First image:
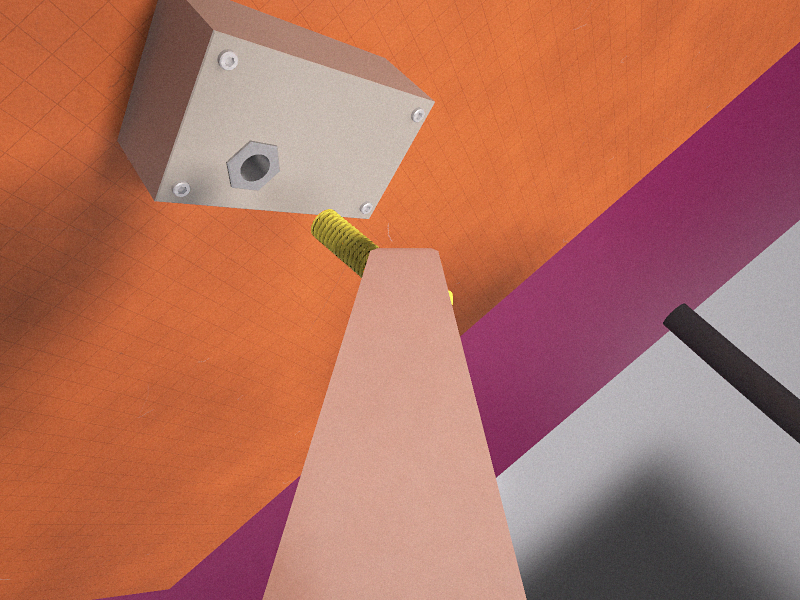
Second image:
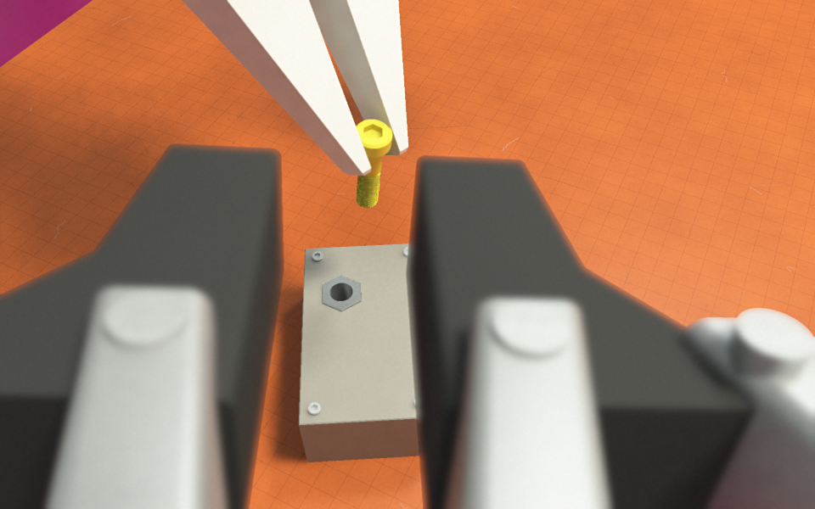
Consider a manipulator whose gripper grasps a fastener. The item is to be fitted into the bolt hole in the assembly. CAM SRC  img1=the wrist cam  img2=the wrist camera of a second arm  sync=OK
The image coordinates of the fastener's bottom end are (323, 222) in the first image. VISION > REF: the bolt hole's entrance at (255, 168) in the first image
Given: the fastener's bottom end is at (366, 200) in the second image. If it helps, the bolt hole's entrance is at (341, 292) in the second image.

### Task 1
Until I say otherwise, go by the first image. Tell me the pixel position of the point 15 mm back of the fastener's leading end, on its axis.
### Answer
(365, 258)

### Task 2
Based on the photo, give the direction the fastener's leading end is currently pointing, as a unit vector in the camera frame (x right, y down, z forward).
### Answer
[-0.69, -0.59, 0.42]

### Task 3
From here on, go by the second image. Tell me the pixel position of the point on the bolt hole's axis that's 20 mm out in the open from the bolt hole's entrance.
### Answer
(337, 259)

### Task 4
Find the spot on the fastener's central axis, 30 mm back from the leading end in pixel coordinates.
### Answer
(371, 145)

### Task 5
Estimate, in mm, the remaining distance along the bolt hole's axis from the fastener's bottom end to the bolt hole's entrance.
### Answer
42.4 mm

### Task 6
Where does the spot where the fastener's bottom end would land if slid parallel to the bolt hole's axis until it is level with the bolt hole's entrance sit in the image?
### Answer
(371, 273)

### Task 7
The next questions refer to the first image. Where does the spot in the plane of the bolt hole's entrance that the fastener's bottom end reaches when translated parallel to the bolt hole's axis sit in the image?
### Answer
(243, 125)

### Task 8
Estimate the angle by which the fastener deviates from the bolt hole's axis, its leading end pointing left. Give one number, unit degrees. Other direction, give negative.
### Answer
9

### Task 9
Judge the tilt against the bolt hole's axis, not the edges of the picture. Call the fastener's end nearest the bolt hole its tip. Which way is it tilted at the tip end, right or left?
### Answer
left

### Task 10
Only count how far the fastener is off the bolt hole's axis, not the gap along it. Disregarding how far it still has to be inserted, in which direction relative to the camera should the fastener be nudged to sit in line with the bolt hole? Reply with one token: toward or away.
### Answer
away

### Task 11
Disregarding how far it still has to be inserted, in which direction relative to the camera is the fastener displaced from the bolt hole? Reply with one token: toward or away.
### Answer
toward

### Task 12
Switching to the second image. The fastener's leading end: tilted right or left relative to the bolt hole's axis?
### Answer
left

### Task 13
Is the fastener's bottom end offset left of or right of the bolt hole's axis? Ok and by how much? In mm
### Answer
right, 12.7 mm
